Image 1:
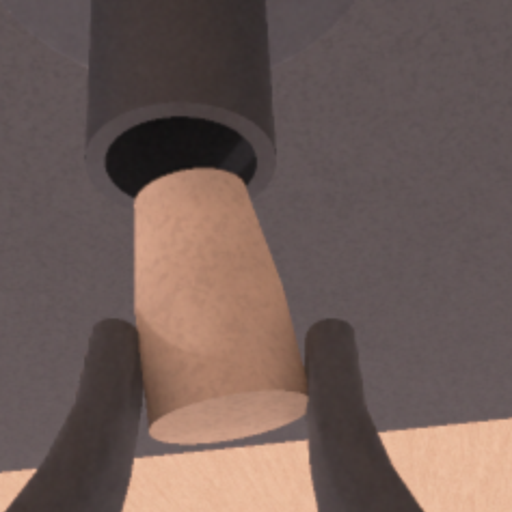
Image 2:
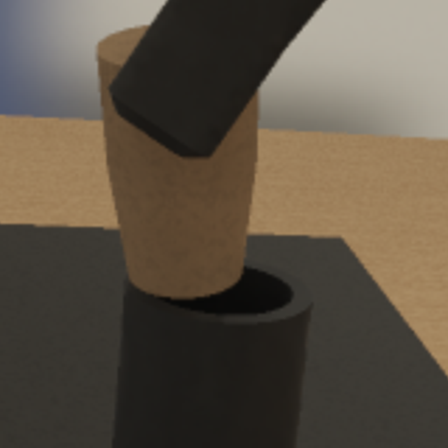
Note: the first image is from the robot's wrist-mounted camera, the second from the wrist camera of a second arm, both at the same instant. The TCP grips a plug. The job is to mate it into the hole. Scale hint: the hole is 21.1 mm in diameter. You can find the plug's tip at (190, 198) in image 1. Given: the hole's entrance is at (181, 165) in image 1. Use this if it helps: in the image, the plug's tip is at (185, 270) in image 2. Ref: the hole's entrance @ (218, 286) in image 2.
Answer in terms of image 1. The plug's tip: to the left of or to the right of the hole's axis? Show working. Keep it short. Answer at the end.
Tip at (190, 198), hole at (181, 165)
Gap along the axis ≈ 2.3 mm
Pushed straight in, it lands at (190, 185)
Its miss has a component of 8.5 px to the right
Scale that way ≈ 7.11 px/mm
Offset = 8.5 / 7.11 = 1.2 mm
Answer: right
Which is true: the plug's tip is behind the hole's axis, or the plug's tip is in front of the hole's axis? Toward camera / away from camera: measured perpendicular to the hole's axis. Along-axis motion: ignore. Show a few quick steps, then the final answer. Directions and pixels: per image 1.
Image 1: tip at (190, 198), hole at (181, 165)
Image 2: tip at (185, 270), hole at (218, 286)
Let g be the gap along the axis, d the offset away from image 1's camera, and s the offset to the right in image 1
s ≈ 1.2 mm
In image 1 it looks 4.7 mm out along the axis: 0.8 g + 0.6 d = 4.7
In image 2 it looks -4.9 mm across the axis (right is positive): -1.0 d - 0.06 s = -4.9
Solving: g = 2.3 mm, d = 4.8 mm
Answer: behind
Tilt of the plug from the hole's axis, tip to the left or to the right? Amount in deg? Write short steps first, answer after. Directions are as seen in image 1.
Tip at (190, 198)
30 mm back along its center line: (227, 396)
If it were straight, that would be at (194, 392)
The difference has a component of 33.5 px to the right
At about 7.7 px/mm, that's 33.5 / 7.7 = 4.4 mm
Its back end leans asin(4.4 / 30) = 8° that way, so its tip points to the left
Answer: left, 8 deg
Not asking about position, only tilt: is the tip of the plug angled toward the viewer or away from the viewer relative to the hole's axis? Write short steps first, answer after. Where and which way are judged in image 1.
If it were straight, the plug would be seen about 55° from end-on
It's seen about 61° from end-on
Its back end leans 61 - 55 = 6° away from the viewer, so its tip points toward the viewer
Answer: toward
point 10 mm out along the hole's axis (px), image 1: (182, 226)
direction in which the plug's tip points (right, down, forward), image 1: [-0.18, -0.92, 0.34]
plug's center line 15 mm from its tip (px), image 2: (182, 171)
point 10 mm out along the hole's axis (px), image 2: (225, 219)
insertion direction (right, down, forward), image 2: [-0.09, 0.98, 0.19]
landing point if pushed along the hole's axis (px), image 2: (184, 285)
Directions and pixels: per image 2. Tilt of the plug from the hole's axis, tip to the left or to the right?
right
